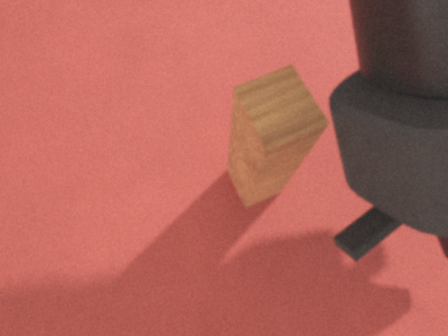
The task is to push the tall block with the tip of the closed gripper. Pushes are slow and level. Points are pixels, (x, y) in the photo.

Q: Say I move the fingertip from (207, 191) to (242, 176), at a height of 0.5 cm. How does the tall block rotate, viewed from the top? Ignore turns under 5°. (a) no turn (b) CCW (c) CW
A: c
